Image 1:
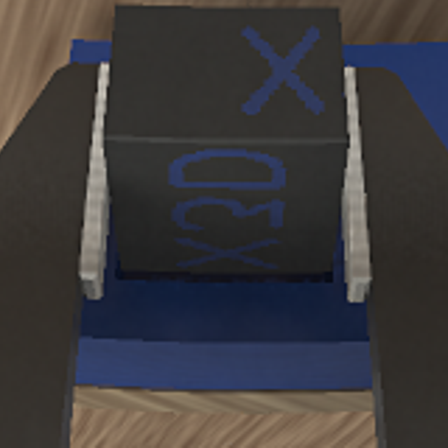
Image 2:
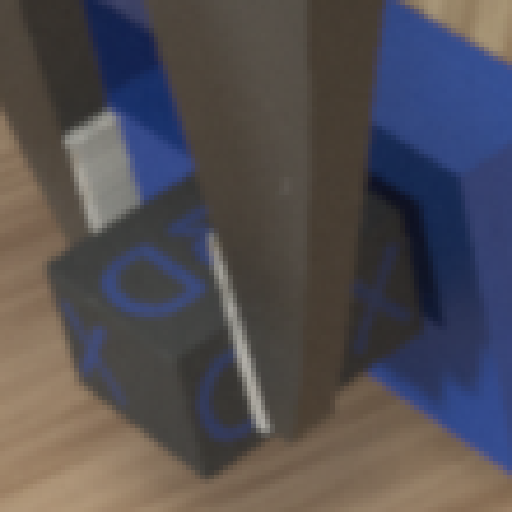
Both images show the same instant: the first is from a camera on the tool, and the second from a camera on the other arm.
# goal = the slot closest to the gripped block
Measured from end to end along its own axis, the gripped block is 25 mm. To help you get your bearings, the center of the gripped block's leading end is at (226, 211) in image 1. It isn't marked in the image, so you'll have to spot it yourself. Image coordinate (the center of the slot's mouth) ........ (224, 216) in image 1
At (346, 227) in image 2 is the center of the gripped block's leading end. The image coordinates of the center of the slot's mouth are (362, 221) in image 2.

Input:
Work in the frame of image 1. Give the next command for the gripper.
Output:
It's lined up and straight, so slide it straight in.
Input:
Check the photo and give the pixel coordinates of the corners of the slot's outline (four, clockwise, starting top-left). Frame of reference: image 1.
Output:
(125, 150), (326, 153), (333, 282), (114, 279)
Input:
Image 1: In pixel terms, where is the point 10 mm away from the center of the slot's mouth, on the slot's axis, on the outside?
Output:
(225, 165)
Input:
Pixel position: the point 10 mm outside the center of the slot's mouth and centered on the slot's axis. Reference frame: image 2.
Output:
(274, 279)
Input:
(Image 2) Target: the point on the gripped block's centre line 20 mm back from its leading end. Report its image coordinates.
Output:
(166, 345)
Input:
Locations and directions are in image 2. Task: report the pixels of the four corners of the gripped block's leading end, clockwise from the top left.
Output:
(268, 124), (402, 210), (426, 330), (295, 243)
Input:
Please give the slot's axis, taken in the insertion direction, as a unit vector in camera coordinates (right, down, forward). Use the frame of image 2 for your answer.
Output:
[0.70, -0.48, 0.53]
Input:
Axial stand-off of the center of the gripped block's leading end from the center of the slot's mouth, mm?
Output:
2 mm
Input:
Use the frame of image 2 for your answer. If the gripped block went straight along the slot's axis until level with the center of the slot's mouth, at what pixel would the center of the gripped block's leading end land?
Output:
(360, 218)
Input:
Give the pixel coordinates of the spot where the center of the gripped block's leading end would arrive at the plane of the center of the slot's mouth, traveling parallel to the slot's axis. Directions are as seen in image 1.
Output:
(226, 219)
